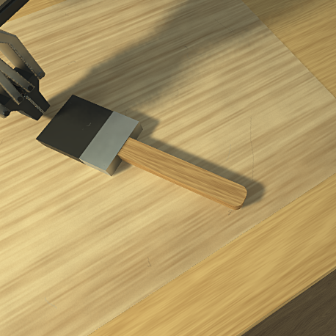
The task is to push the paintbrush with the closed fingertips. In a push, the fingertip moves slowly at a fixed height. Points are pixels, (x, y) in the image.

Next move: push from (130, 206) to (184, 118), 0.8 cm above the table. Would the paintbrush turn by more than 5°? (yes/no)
yes
